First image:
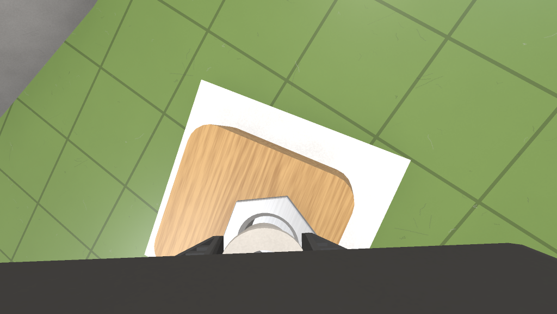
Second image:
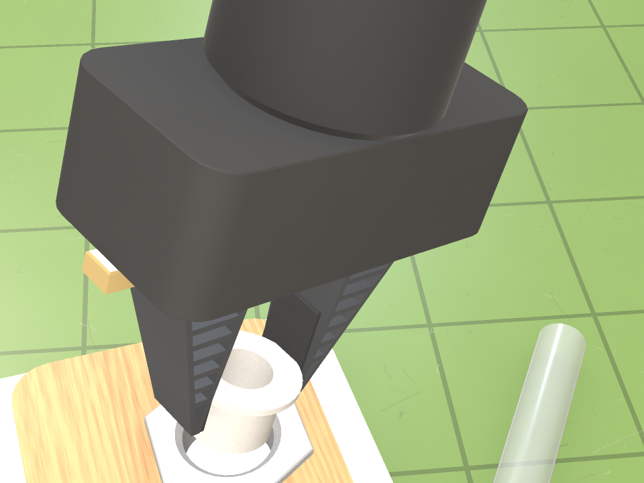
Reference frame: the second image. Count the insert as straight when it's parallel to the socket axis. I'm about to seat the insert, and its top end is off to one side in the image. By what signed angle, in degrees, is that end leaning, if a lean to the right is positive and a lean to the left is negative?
13.6°
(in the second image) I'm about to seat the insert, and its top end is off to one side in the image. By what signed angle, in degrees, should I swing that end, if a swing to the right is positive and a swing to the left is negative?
-13.6°
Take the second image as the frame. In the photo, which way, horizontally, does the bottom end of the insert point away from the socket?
Left
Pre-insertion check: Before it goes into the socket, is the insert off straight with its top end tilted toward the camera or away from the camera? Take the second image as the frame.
Its top end is tilted 11.0° away from the camera.
